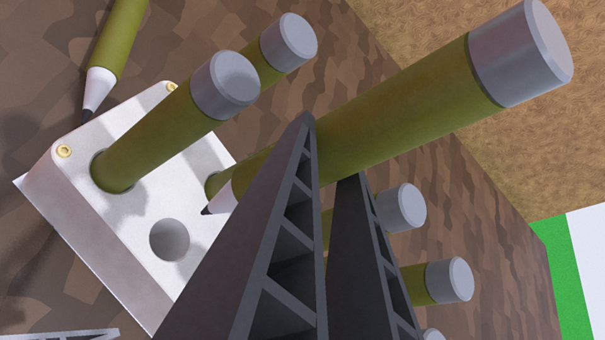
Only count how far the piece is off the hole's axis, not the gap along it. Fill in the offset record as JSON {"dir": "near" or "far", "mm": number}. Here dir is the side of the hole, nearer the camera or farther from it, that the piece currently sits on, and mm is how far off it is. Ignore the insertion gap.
{"dir": "near", "mm": 4.9}
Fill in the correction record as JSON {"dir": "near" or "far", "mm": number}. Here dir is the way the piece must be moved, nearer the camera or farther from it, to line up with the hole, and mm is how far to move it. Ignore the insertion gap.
{"dir": "far", "mm": 4.9}
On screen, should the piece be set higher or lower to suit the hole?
lower
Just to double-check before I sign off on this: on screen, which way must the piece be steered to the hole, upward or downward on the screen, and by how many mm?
Downward, 4.8 mm
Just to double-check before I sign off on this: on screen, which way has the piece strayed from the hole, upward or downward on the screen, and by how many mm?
Upward, 4.8 mm
